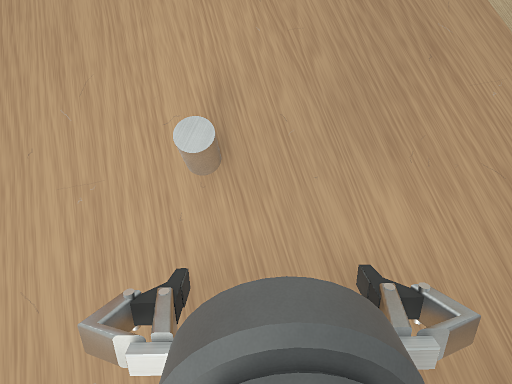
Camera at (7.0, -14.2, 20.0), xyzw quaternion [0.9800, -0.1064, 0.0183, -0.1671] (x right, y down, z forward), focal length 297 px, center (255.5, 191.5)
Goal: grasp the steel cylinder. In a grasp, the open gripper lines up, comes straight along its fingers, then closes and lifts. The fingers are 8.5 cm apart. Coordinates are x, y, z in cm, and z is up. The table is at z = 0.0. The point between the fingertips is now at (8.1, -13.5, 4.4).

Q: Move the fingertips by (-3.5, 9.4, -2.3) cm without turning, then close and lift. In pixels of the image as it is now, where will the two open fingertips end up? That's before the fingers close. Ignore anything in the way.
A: (125, 149) and (251, 147)

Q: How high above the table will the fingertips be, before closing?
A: 2.1 cm

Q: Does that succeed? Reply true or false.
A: true

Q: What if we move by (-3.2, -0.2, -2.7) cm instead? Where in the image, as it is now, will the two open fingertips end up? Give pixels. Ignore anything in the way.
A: (145, 296) and (291, 293)

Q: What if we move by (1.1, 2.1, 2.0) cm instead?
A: (196, 224) and (377, 220)

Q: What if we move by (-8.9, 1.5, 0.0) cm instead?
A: (8, 286) and (178, 283)

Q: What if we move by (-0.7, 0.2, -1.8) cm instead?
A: (184, 279) and (334, 276)

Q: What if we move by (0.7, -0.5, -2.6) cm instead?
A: (211, 286) and (356, 283)
